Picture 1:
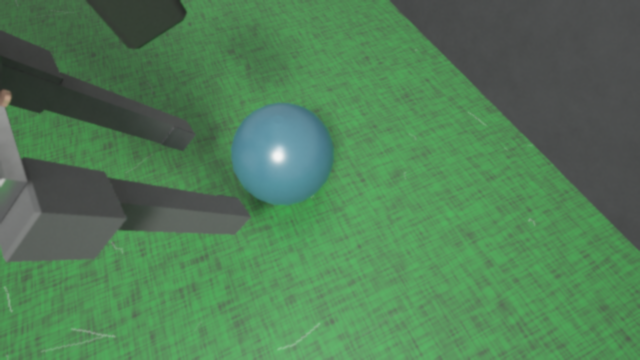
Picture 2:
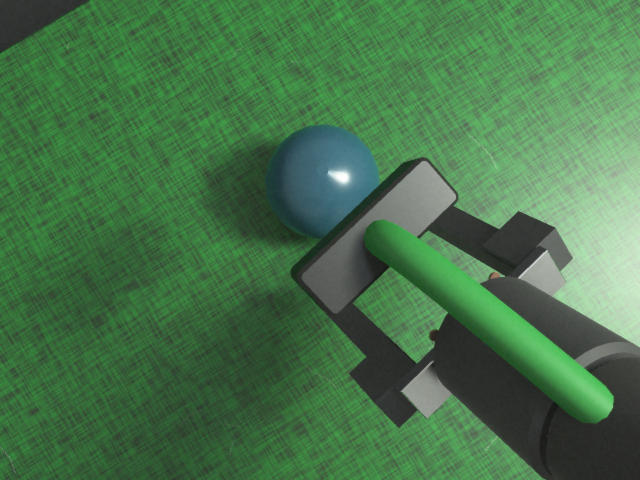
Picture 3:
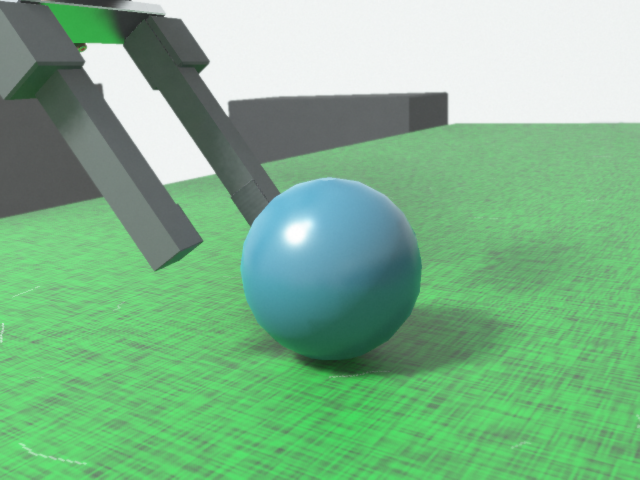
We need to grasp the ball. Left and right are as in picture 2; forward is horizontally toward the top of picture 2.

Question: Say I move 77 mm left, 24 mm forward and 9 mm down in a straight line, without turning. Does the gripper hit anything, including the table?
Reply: Yes.
